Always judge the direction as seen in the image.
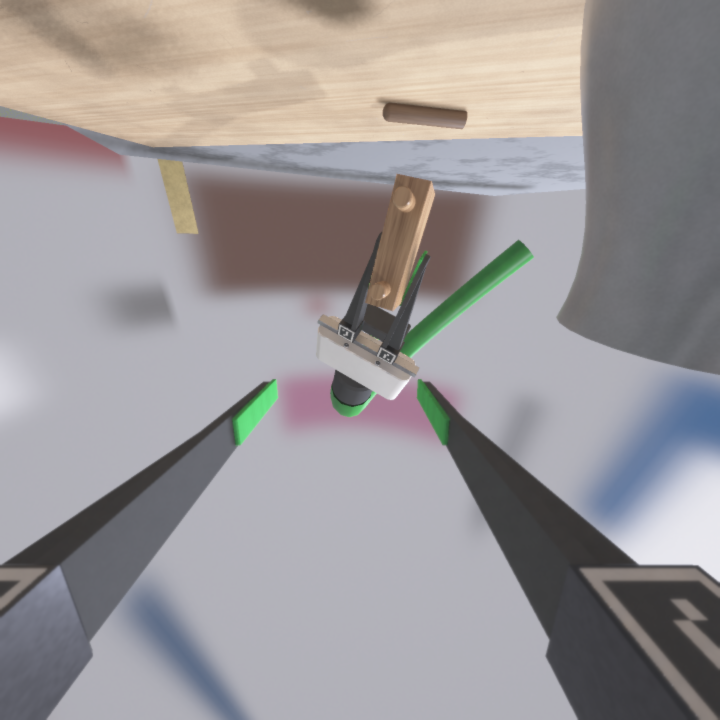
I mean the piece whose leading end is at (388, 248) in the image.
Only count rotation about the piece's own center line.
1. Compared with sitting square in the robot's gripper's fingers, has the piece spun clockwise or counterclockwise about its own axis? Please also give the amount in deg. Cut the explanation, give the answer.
11 degrees counterclockwise
